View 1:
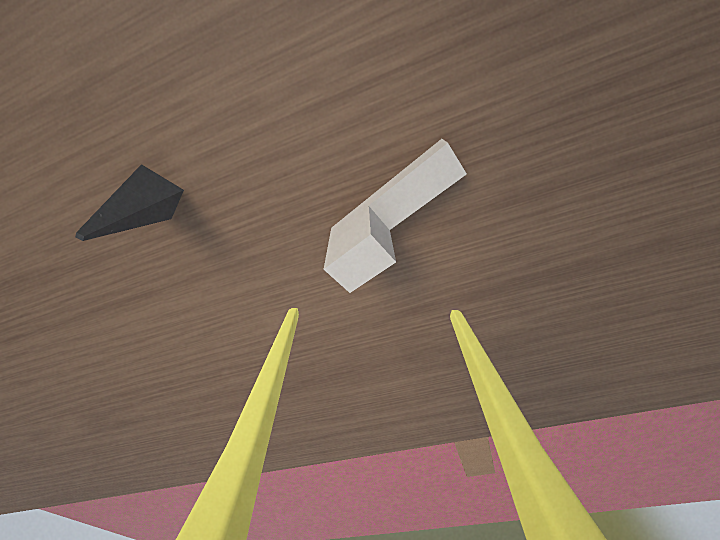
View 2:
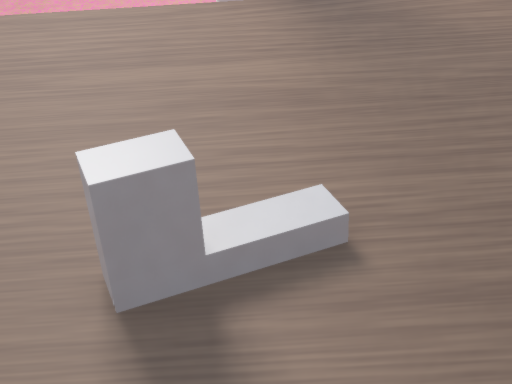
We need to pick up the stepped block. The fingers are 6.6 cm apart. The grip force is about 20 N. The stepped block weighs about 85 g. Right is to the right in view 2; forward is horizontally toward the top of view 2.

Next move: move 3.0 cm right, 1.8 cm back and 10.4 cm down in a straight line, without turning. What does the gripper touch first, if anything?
The stepped block
